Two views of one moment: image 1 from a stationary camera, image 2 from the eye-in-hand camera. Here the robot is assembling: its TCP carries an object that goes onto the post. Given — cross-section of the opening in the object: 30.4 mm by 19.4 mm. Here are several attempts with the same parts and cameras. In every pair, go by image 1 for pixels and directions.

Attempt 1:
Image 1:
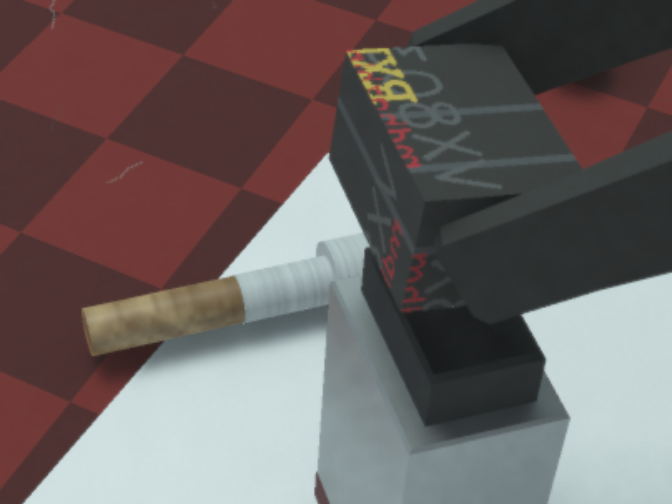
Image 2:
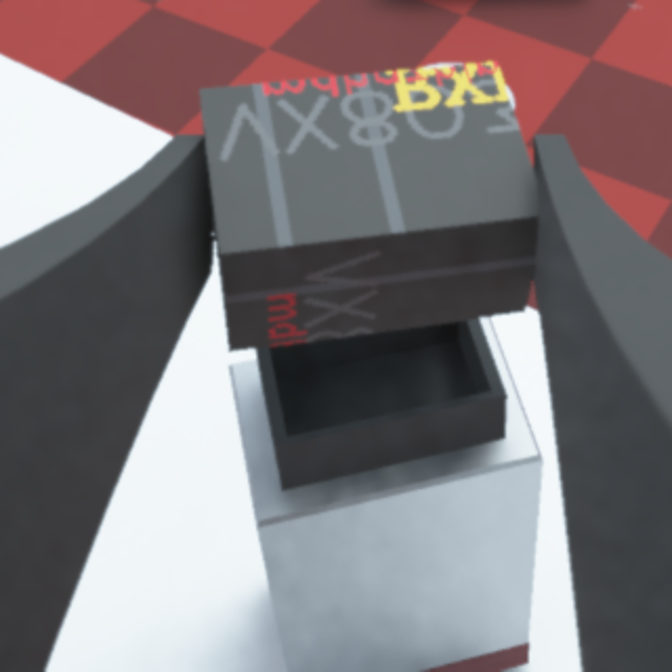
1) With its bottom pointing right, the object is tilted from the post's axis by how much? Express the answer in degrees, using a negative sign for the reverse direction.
-4

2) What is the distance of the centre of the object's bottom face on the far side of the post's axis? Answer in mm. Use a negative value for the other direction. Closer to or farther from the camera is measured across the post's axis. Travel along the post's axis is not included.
-1.8

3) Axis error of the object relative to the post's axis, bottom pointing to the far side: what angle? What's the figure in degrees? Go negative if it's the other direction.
-6
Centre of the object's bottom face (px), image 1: (439, 226)

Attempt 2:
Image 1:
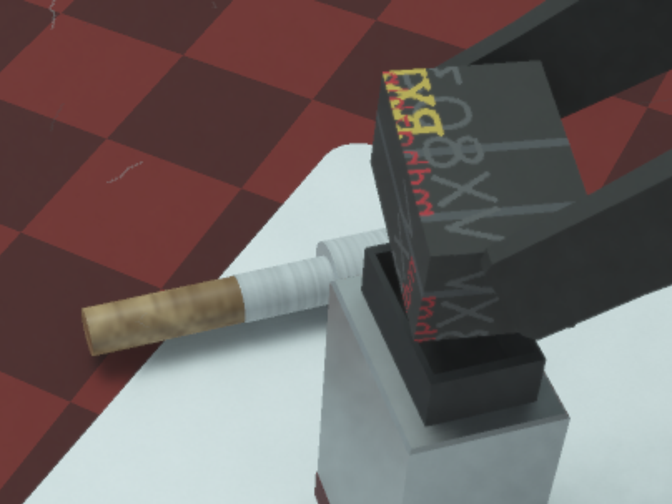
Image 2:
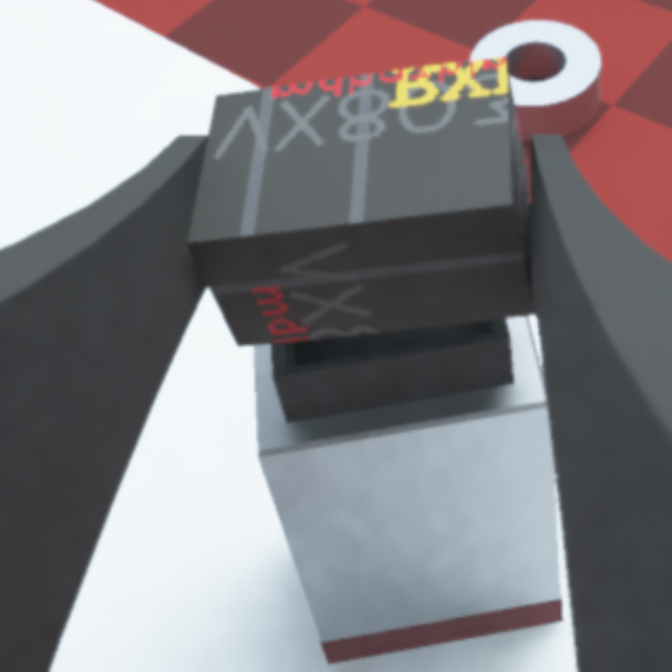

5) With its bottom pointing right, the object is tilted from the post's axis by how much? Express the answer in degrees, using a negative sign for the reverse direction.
-2

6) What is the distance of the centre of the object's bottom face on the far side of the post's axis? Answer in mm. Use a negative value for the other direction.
2.2

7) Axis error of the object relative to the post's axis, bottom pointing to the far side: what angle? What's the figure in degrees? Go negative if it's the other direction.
5
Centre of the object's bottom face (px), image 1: (468, 243)

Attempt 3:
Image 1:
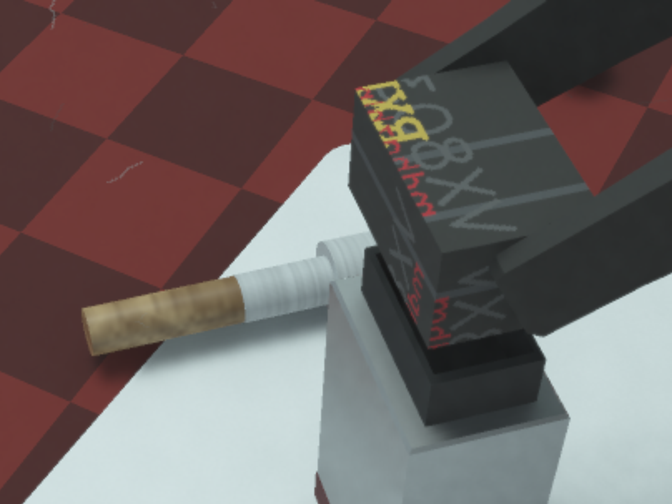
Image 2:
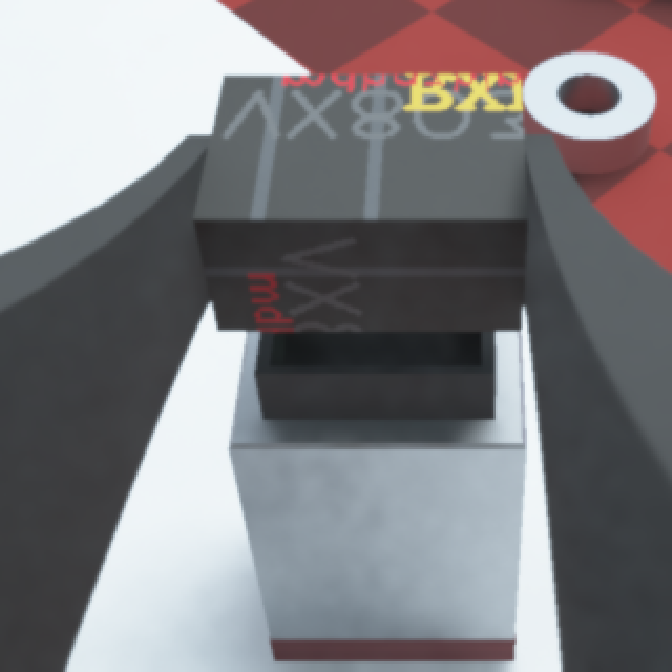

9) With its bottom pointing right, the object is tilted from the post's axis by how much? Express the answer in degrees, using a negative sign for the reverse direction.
0

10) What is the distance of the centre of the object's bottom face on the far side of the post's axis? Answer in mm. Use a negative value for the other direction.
0.0

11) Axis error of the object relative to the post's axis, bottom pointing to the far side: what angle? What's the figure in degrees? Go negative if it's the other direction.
0
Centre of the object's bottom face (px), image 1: (460, 249)

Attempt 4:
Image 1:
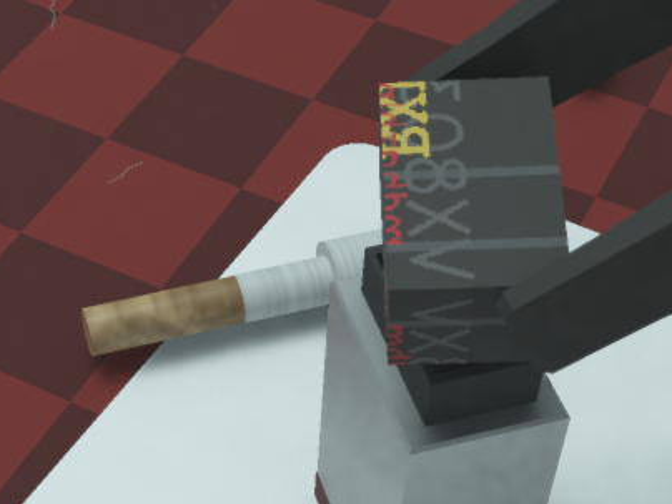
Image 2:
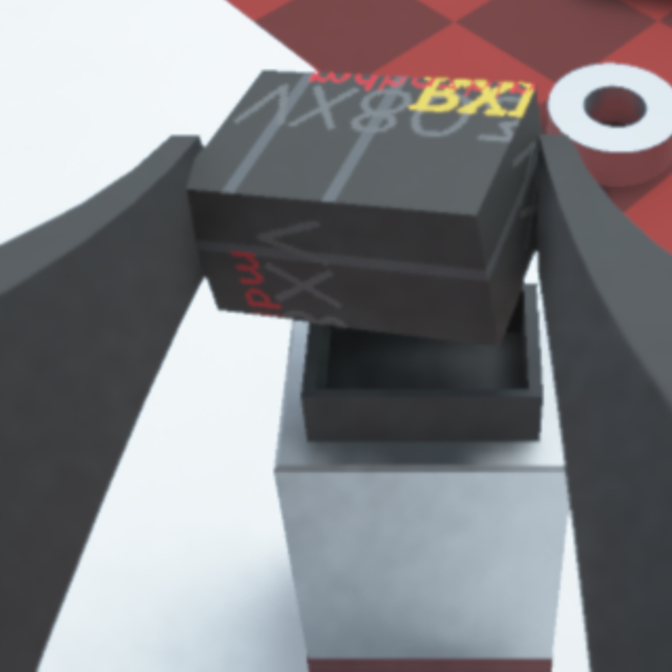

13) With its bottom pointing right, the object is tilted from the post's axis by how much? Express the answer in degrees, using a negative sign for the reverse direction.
2

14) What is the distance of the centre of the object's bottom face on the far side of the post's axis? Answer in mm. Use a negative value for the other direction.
-4.0

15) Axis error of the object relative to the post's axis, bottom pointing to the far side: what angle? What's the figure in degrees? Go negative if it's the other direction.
10
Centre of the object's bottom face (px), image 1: (464, 261)
